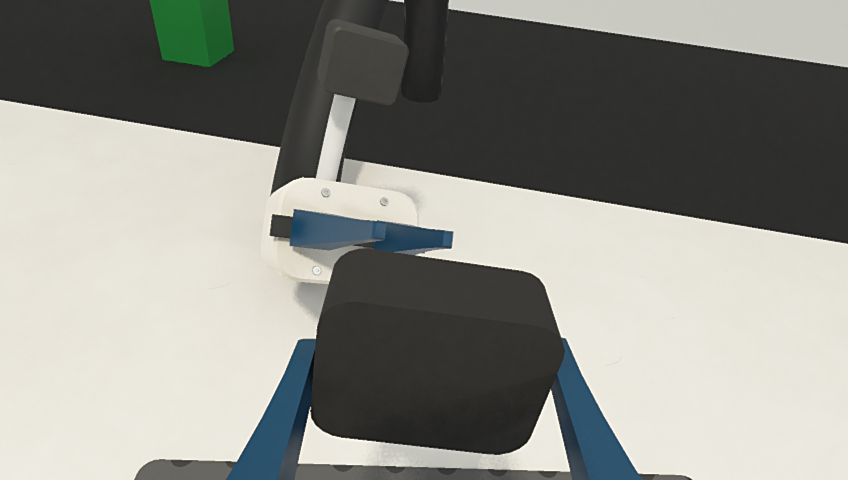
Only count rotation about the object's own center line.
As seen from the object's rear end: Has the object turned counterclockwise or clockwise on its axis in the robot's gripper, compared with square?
clockwise
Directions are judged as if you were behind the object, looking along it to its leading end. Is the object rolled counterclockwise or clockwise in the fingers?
clockwise
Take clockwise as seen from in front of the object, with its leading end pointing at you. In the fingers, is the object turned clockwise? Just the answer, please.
no
